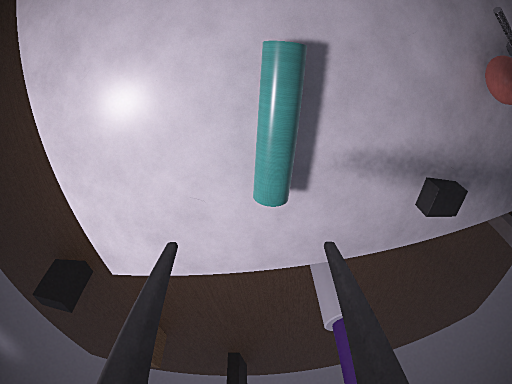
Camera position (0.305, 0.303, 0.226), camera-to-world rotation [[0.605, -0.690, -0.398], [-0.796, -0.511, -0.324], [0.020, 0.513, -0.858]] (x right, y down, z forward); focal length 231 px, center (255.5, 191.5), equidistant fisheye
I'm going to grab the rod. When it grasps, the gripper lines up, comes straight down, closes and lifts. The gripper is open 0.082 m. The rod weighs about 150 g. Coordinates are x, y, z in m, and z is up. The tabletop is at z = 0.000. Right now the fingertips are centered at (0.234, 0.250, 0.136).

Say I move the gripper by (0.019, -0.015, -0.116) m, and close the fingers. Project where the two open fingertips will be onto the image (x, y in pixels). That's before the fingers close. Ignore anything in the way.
(232, 155) and (316, 156)

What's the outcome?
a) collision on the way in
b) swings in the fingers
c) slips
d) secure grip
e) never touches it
d

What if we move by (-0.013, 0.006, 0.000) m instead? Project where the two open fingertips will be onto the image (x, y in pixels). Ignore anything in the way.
(160, 252) and (300, 254)

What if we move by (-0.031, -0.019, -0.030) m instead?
(192, 251) and (300, 252)

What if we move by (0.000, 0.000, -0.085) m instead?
(203, 176) and (298, 175)

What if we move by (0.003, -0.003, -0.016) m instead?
(191, 226) and (324, 225)

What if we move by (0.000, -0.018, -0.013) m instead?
(208, 243) and (336, 241)

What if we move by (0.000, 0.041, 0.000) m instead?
(115, 208) and (268, 210)

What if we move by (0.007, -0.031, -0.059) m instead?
(236, 205) and (336, 204)

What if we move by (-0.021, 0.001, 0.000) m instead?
(163, 262) and (297, 264)
